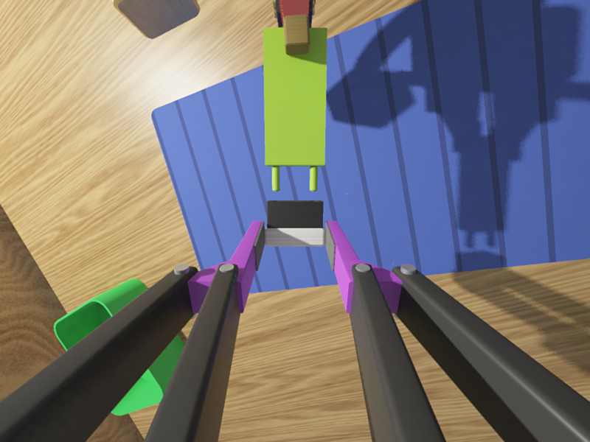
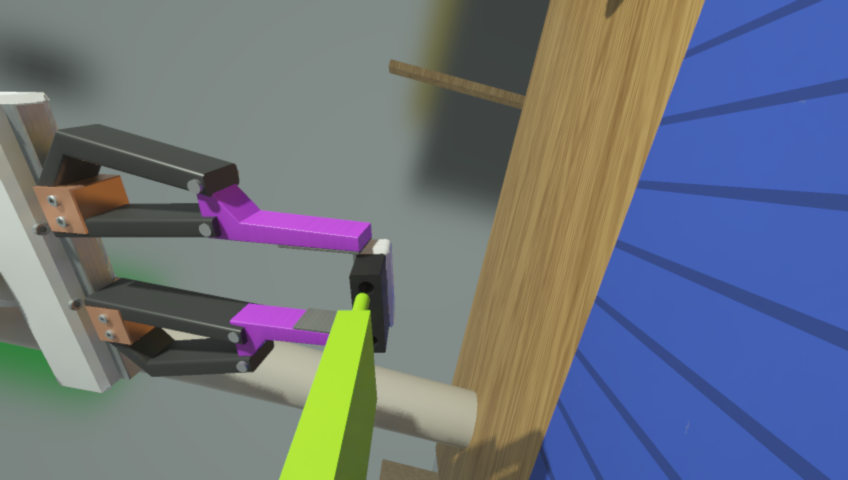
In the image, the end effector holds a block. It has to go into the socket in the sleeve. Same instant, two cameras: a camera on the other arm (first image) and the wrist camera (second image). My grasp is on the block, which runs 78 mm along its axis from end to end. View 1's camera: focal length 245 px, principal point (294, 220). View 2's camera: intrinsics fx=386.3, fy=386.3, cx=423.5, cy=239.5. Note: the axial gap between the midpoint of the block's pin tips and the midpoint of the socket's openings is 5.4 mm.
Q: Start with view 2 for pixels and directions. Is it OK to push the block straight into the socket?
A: Yes. It's lined up and straight, so guide it straight in.
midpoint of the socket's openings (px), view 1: (295, 201)
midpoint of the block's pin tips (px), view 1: (294, 191)
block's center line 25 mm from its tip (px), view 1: (295, 143)
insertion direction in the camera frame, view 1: [0.00, 0.99, 0.15]
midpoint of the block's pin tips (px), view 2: (365, 326)
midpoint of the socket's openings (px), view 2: (368, 315)
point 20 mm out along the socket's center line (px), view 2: (358, 359)
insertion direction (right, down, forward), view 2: [0.00, -0.41, 0.91]
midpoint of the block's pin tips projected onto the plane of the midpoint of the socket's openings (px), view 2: (367, 315)
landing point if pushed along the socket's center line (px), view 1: (294, 201)
